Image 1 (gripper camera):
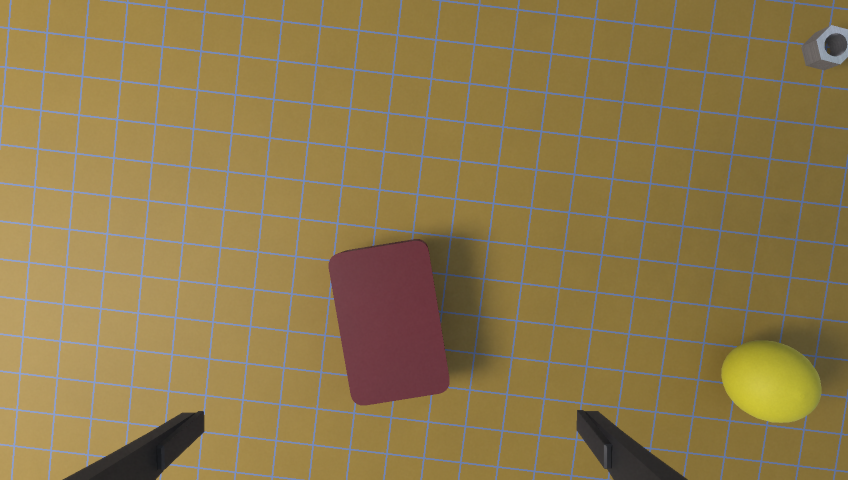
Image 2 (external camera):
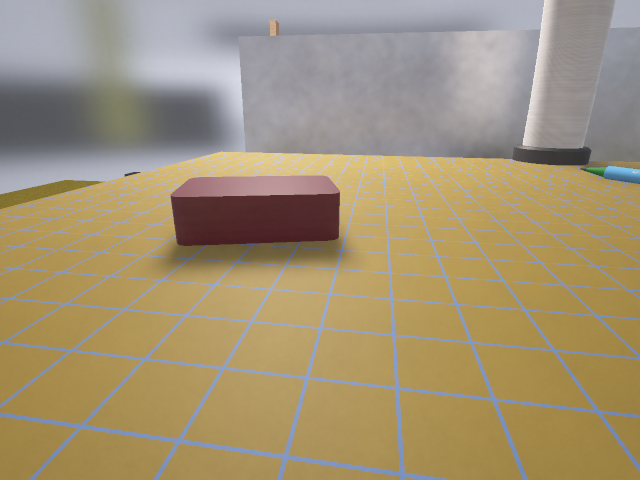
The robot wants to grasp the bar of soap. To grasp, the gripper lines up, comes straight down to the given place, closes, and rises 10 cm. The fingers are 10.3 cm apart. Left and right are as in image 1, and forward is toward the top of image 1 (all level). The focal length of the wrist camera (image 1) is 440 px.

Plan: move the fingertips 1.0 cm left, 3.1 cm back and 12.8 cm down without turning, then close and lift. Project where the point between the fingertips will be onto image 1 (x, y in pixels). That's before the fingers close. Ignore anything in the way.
(391, 371)

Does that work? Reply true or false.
true
